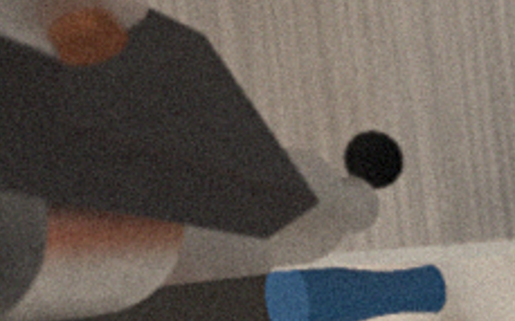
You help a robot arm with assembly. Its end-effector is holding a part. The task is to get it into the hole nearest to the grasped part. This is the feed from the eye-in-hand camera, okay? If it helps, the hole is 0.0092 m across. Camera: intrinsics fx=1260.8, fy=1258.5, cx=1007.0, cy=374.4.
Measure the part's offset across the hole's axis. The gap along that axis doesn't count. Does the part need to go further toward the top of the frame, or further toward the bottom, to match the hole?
Further toward the top
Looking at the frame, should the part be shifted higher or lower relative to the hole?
Higher
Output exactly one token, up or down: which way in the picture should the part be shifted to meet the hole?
up
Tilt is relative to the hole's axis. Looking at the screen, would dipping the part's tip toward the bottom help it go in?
Yes
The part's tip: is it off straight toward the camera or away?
Toward, by 3°.
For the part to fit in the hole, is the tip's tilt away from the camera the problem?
No
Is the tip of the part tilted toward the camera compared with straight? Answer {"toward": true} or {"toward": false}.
{"toward": true}
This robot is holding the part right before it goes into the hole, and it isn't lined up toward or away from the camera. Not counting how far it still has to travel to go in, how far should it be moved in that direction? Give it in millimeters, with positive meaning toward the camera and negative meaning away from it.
-6.4 mm
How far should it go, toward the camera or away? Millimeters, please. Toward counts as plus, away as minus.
-6.4 mm
